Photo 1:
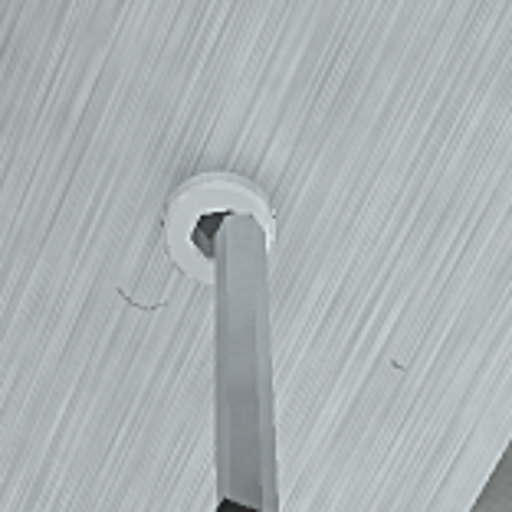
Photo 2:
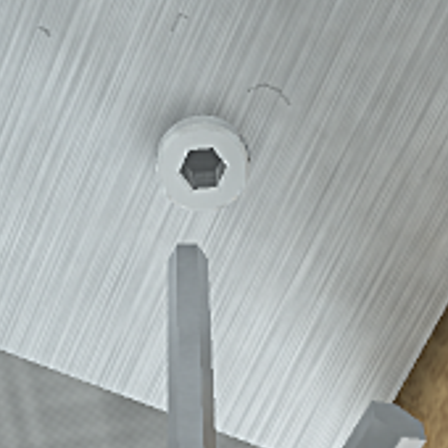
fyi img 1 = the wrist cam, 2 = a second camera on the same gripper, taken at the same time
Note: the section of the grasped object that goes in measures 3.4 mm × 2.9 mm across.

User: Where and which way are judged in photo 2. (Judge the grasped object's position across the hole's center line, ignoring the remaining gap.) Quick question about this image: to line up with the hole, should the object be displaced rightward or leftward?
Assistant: It should be displaced rightward.
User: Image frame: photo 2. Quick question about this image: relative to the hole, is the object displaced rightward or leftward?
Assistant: It's displaced leftward.
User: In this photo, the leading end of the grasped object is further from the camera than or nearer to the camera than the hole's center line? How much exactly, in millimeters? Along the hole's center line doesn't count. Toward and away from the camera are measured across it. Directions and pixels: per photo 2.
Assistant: Further, 4.2 mm
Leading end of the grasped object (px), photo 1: (240, 233)
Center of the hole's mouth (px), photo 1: (218, 236)
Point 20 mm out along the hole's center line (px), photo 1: (219, 367)
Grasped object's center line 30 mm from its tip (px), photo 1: (245, 455)
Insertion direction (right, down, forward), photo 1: [0.01, -0.55, 0.83]
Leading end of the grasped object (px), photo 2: (187, 259)
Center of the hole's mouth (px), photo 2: (203, 170)
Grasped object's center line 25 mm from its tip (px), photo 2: (190, 404)
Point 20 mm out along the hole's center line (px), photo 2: (207, 268)
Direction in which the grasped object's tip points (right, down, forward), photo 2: [0.01, -0.55, 0.83]
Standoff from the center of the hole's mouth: 8.8 mm
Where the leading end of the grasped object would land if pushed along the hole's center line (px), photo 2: (186, 216)
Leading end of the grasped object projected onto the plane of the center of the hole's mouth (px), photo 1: (238, 180)
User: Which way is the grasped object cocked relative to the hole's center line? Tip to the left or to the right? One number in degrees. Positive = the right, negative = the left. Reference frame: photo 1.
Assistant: 0
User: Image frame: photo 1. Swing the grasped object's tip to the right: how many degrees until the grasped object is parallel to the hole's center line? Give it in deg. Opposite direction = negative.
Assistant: 0
